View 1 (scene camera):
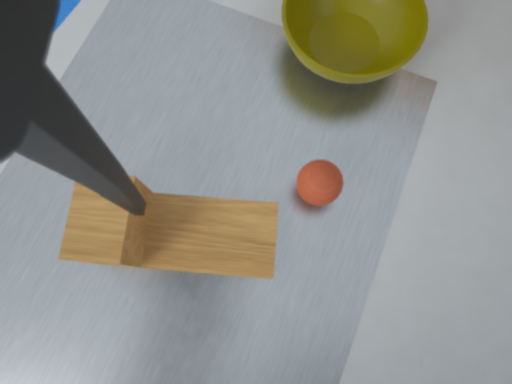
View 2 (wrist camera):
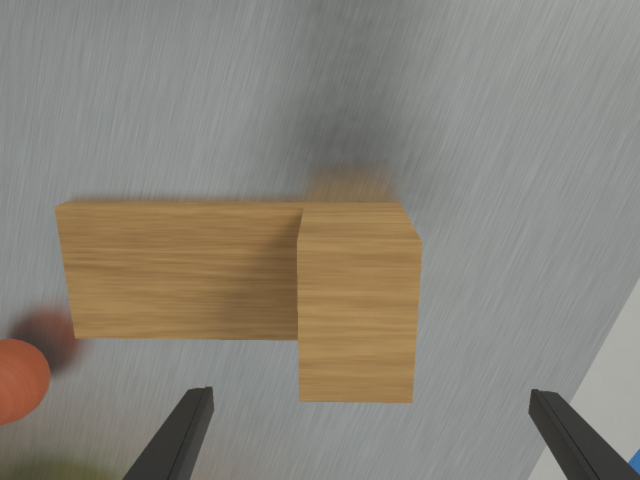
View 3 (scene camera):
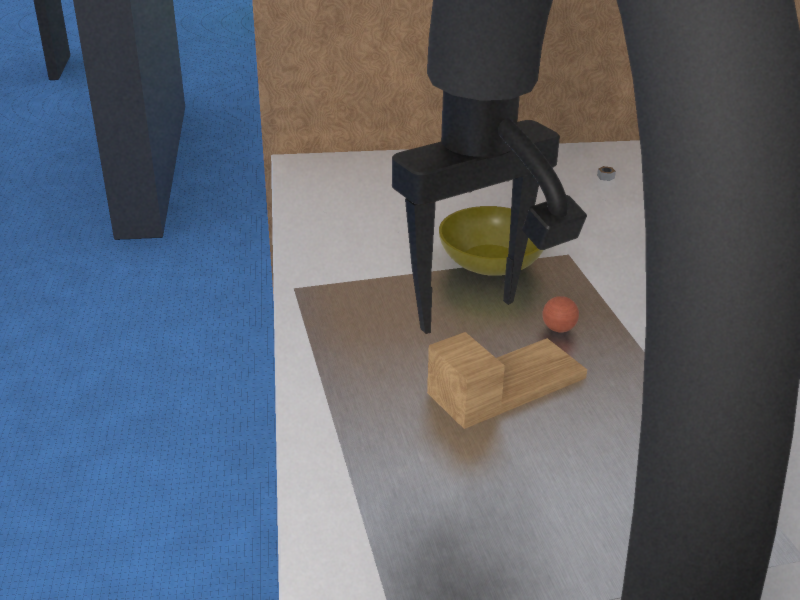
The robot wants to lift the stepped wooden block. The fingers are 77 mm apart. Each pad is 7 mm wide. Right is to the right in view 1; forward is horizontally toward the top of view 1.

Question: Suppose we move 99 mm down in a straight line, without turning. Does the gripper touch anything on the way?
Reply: Yes
